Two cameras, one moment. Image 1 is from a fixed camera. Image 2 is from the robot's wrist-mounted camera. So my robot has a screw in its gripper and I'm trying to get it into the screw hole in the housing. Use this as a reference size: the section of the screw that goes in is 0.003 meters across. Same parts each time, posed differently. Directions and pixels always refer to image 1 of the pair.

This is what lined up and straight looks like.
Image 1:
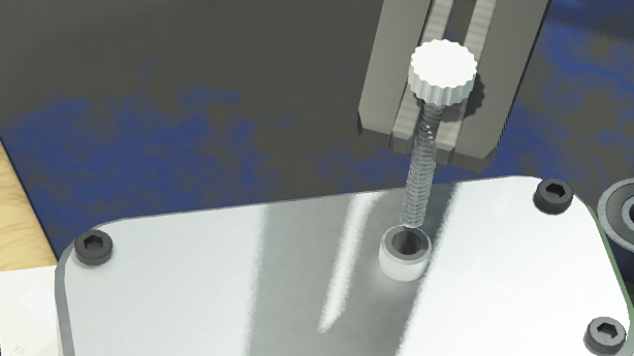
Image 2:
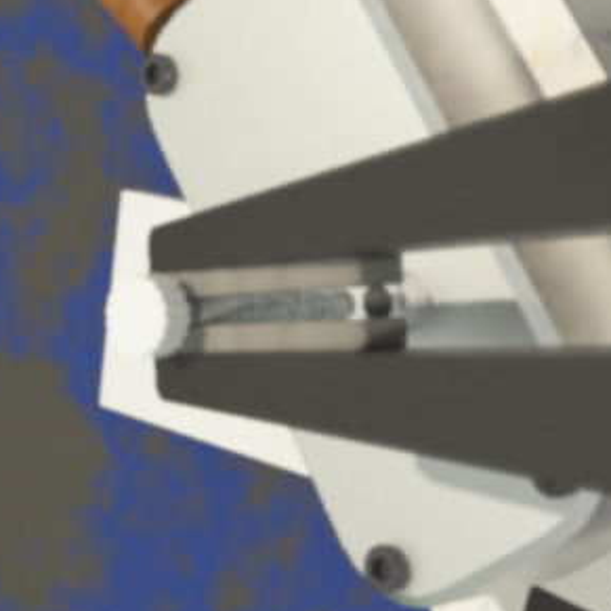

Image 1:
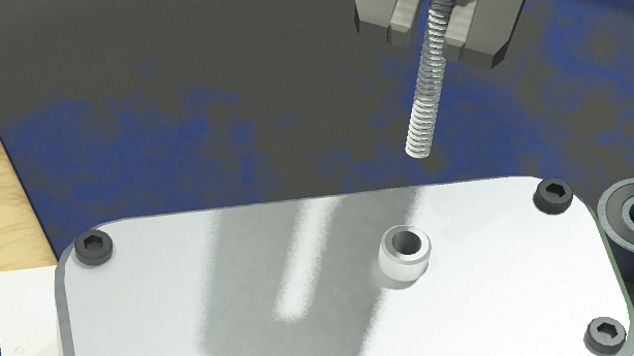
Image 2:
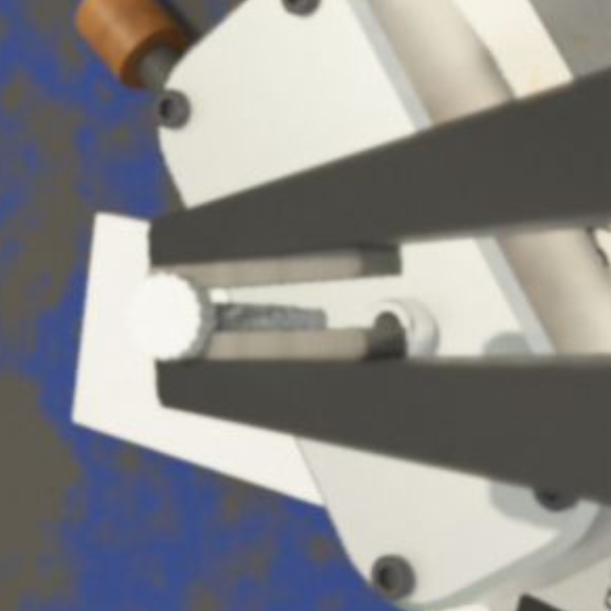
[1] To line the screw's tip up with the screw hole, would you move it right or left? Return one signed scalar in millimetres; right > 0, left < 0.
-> 0.9
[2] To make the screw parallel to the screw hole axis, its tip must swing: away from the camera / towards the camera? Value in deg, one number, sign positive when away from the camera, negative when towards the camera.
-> 11
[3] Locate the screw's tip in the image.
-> x=417, y=151
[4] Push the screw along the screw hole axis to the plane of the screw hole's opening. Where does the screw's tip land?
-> x=402, y=226
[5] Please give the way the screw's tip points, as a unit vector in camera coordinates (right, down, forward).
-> [-0.06, 0.73, 0.68]
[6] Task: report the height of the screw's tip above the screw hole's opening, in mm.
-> 14.5 mm

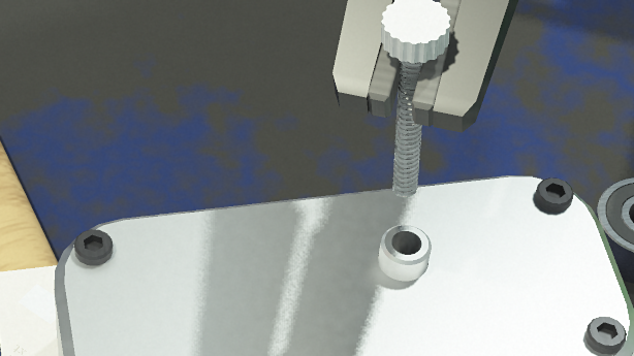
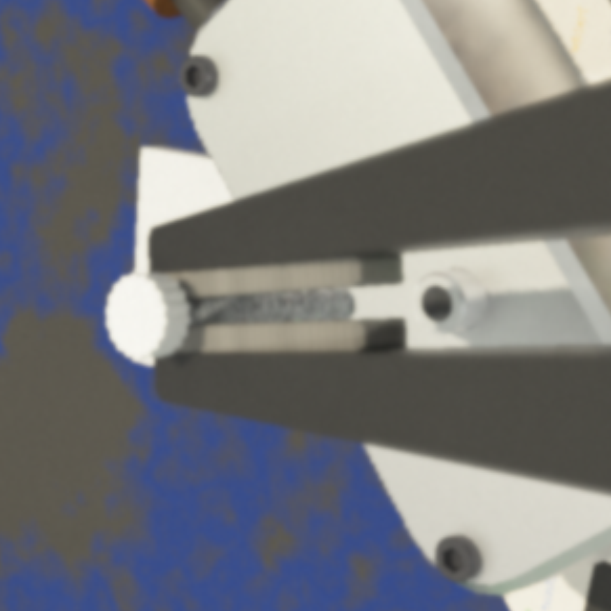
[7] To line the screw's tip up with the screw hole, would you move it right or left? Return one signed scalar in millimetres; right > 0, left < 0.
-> 1.5
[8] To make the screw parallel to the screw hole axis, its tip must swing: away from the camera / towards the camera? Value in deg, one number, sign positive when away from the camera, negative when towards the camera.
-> 0
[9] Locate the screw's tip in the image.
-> x=404, y=189
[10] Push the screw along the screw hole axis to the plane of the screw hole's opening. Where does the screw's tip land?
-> x=392, y=249
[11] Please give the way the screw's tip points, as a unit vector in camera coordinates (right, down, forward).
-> [0.04, 0.62, 0.79]
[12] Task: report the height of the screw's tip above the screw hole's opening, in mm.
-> 11.7 mm
